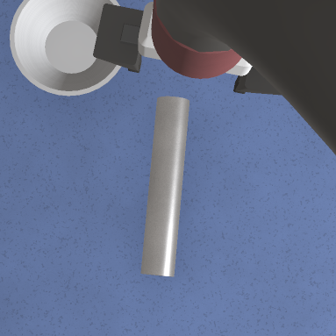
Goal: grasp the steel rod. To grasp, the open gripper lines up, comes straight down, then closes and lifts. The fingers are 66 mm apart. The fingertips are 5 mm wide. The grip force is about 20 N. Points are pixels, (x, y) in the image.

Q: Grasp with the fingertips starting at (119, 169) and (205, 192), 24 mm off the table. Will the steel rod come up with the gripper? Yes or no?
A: No
